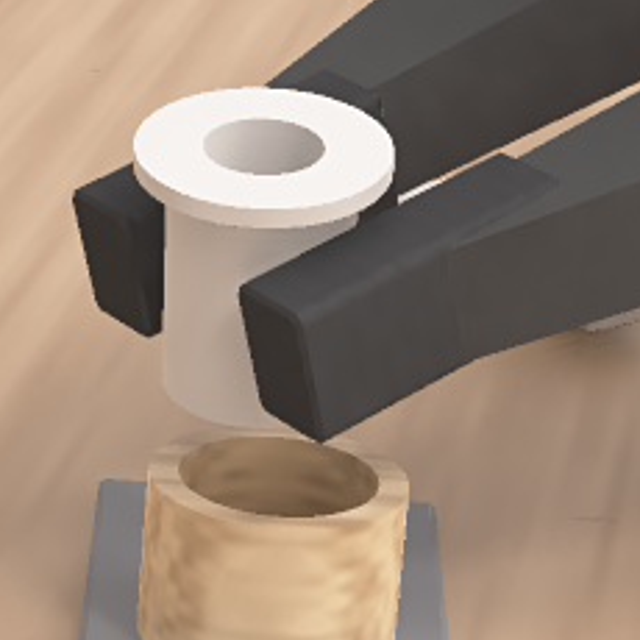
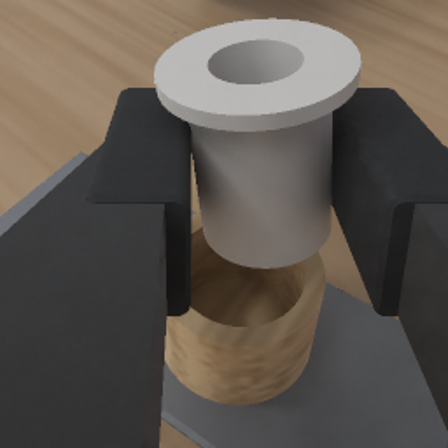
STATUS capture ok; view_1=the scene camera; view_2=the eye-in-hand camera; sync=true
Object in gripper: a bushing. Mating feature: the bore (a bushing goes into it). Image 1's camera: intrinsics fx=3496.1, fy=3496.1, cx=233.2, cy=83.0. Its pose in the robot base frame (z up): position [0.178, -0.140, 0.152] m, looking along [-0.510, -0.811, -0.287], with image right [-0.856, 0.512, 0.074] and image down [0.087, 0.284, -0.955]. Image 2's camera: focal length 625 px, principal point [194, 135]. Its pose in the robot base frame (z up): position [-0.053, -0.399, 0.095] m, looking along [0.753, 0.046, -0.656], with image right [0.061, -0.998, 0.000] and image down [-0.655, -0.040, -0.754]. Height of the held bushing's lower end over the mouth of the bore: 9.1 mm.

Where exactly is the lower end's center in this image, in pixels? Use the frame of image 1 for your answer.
[255, 378]

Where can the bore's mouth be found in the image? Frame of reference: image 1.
[278, 475]

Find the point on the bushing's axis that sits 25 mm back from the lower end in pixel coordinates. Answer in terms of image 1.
[263, 149]

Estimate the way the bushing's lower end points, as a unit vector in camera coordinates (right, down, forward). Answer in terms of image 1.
[-0.03, 0.89, 0.45]

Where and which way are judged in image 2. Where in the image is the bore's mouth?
[239, 268]

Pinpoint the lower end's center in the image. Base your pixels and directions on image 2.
[266, 221]

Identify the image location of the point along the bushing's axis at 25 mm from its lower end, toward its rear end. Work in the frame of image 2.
[255, 63]

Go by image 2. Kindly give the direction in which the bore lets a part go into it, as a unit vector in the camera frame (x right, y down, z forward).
[0.00, 0.75, 0.66]

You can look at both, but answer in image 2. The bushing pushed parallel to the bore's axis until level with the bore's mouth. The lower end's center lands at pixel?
[261, 261]

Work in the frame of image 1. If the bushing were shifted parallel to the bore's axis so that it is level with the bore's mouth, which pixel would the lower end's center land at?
[248, 465]

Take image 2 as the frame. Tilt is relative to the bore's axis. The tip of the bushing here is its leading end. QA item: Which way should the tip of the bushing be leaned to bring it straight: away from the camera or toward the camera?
The tip should be leaned 6.6° away from the camera.

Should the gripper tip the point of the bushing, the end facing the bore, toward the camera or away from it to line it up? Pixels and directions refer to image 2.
Away from it

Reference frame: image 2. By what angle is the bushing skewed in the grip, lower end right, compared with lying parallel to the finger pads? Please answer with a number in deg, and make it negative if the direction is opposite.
6.6

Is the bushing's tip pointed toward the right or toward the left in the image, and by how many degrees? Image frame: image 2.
Toward the right, 7.7°

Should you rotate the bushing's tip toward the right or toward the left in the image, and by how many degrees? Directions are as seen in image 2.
Toward the left, 7.7°

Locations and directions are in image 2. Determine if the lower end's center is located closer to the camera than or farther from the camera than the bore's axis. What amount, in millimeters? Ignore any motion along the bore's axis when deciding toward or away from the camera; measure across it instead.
Farther, 1.7 mm

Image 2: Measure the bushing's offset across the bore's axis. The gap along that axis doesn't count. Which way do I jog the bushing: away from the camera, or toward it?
toward

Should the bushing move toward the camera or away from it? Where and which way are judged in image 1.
toward

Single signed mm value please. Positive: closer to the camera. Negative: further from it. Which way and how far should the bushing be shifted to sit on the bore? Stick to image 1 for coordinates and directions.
2.0
